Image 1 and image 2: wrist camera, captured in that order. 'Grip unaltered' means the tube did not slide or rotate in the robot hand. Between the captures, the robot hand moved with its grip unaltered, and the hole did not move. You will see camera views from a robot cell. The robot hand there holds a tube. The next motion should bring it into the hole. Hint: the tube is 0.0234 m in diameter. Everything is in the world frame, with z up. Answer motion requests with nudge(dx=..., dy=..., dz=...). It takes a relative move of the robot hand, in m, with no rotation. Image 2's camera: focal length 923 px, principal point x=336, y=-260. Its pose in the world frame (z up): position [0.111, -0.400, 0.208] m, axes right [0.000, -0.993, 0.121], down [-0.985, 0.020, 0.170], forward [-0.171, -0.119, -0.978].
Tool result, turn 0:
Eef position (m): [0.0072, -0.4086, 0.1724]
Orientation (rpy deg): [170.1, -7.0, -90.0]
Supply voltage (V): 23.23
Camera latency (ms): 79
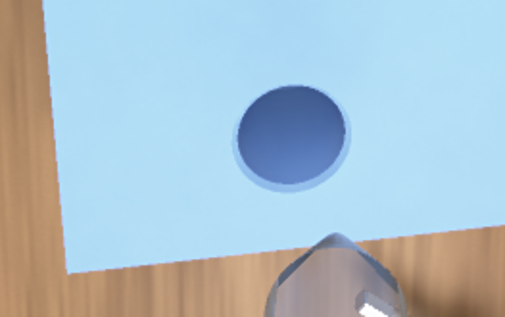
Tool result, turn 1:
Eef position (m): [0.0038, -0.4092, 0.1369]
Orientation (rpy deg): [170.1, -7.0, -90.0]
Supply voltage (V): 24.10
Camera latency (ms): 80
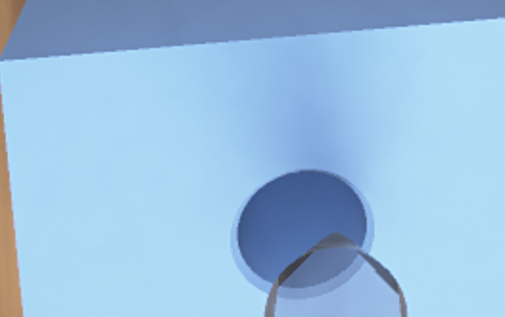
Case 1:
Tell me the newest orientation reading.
[170.1, -7.0, -90.0]
